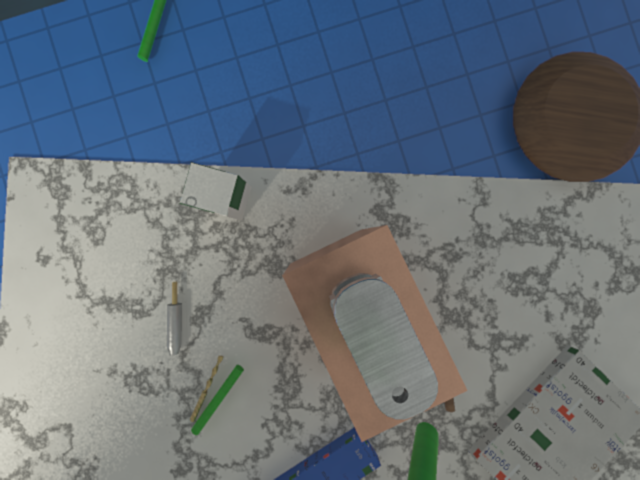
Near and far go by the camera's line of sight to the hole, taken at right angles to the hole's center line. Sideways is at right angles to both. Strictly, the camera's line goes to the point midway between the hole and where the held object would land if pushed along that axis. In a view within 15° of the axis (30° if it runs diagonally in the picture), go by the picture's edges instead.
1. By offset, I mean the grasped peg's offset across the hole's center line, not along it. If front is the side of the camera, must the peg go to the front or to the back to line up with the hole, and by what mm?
To the back, 2.7 mm.

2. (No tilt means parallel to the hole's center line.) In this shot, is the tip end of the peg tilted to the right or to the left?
It's tilted to the right.

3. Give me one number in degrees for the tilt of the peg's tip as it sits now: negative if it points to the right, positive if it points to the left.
-25°
